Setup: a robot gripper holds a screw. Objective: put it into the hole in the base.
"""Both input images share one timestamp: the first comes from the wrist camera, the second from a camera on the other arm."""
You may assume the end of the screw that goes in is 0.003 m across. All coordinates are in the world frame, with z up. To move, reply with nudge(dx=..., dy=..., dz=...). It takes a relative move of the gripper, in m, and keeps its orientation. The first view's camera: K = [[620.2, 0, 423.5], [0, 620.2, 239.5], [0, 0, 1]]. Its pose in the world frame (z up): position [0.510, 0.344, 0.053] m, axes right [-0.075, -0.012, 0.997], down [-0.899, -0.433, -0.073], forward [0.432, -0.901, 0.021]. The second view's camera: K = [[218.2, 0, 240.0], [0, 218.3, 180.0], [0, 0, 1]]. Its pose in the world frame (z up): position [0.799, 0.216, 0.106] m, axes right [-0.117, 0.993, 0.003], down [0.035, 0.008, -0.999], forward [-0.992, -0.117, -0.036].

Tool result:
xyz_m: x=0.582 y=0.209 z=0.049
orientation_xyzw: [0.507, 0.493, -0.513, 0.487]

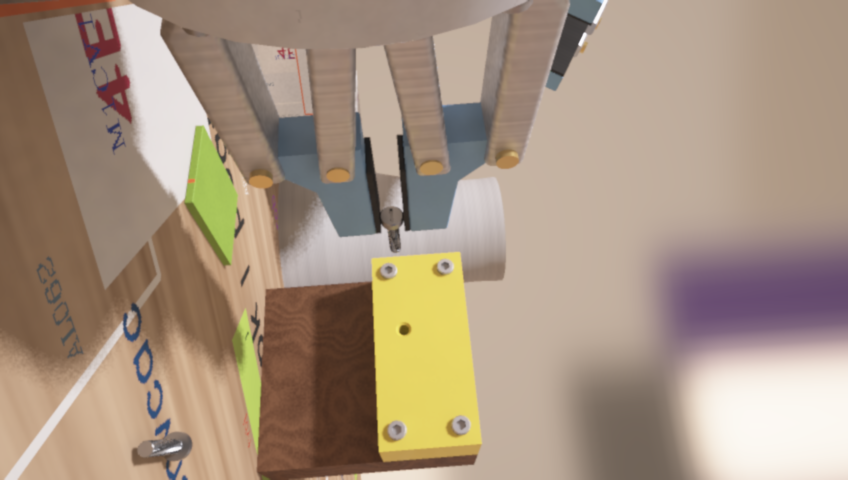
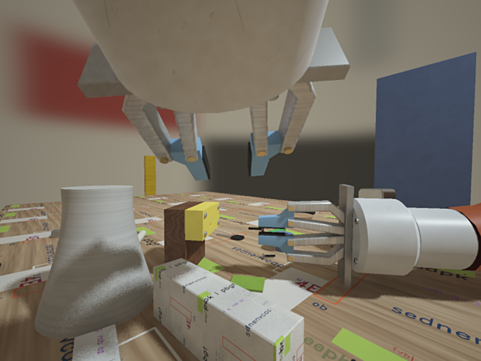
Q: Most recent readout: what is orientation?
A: [0.507, 0.493, -0.513, 0.487]
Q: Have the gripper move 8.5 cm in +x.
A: nudge(dx=0.085, dy=0.000, dz=0.000)
